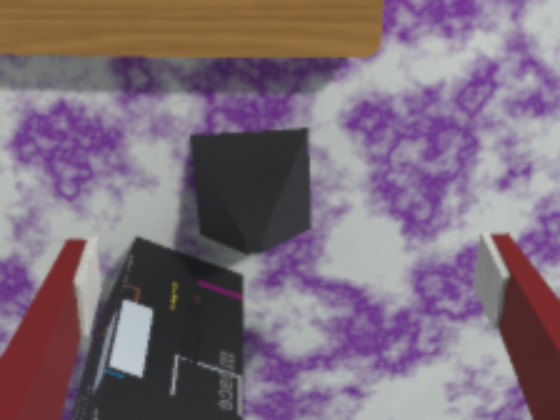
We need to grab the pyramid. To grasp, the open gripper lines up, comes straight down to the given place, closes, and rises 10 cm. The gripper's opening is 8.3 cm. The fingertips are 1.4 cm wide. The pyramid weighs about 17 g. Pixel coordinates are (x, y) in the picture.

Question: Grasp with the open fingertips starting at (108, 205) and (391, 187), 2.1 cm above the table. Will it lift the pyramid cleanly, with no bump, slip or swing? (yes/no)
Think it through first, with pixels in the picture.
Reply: Way in: clear.
The fingers overlap it by 1.7 cm from their tips.
Width at the pads: 1.7 cm
Once gripped, the pads press on it about 25° from head-on.
Weight: about 17 g
Center of mass: (252, 199), 0.4 cm horizontally from the middle of where it's gripped
The pads can hold that.
Answer: yes
